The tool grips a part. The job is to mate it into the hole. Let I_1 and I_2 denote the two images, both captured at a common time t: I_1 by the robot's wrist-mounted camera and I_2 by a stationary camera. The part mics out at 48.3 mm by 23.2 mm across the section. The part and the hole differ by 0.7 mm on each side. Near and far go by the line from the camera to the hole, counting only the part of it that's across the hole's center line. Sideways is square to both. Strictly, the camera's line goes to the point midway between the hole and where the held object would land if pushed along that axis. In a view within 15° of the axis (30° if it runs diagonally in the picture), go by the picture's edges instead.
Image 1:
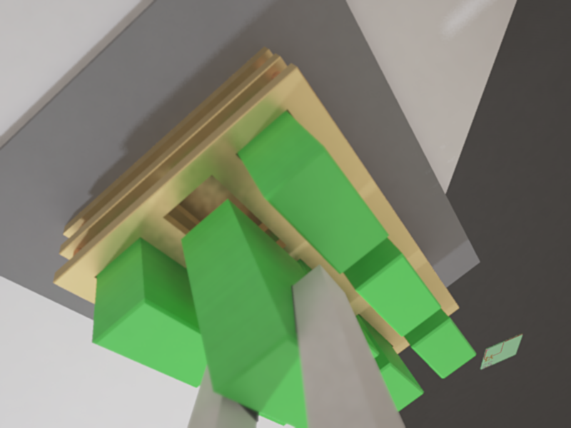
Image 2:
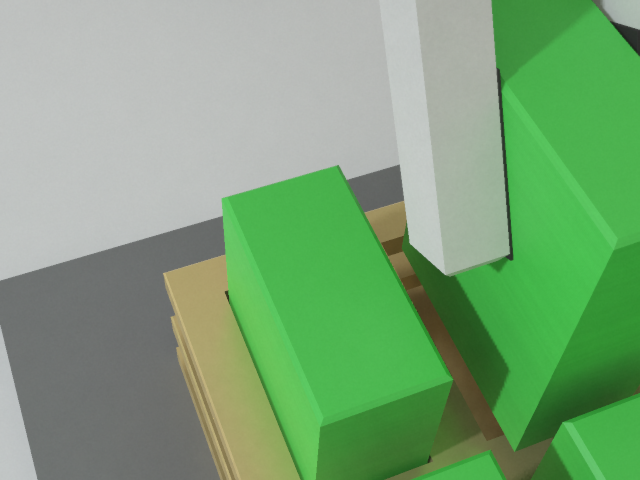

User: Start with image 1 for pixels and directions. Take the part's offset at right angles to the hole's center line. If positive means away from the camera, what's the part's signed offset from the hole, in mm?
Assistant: +6.4 mm
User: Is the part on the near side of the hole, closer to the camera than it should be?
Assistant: No
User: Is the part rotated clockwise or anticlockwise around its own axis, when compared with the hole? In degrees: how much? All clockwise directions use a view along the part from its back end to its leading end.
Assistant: 0°
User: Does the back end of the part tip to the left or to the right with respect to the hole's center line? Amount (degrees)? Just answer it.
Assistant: 0°
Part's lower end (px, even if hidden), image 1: (244, 251)
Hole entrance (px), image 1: (229, 232)
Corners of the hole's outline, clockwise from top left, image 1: (162, 217), (211, 174), (286, 245), (244, 279)
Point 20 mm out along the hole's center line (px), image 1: (242, 263)
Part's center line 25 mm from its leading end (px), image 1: (262, 293)
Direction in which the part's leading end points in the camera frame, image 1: [-0.32, -0.52, 0.79]
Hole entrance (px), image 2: (483, 317)
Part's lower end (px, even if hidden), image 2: (505, 327)
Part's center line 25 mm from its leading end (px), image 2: (532, 254)
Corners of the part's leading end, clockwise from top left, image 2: (406, 253), (497, 224), (614, 409), (515, 448)
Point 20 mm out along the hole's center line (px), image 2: (501, 262)
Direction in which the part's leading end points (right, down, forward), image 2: [-0.03, 0.59, 0.81]
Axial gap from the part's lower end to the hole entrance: 6.8 mm
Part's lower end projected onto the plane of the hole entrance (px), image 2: (499, 344)
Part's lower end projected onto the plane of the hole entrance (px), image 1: (240, 241)
